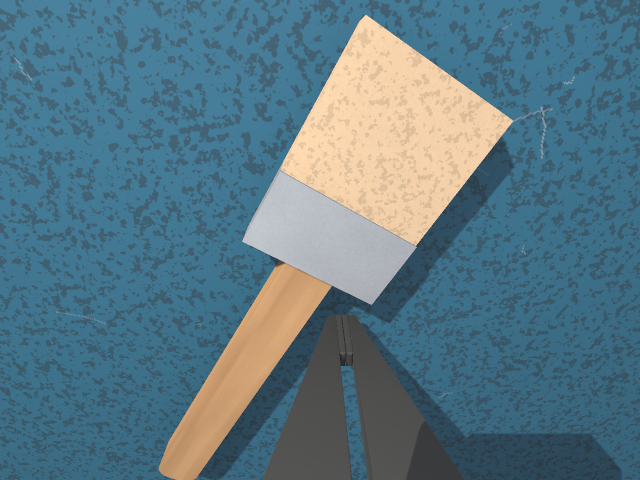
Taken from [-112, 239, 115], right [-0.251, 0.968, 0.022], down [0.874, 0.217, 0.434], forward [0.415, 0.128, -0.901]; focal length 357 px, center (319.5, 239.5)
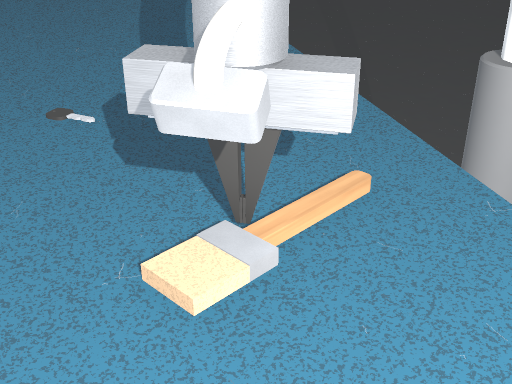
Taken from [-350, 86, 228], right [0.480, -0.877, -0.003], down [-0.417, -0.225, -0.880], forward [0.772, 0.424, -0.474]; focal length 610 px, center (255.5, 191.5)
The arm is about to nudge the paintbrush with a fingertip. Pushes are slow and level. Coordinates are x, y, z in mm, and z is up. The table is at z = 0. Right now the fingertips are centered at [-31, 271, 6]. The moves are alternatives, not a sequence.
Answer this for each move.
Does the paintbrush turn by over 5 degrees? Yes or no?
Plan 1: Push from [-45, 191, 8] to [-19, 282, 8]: Yes
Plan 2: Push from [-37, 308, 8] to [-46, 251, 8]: No
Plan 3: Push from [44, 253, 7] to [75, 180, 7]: Yes
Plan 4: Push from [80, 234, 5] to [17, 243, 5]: No
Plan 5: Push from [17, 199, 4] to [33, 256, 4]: Yes
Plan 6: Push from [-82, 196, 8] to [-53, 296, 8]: Yes
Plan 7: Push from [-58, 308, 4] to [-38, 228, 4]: No
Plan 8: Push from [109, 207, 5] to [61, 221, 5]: No
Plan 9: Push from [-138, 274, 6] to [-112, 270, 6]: No
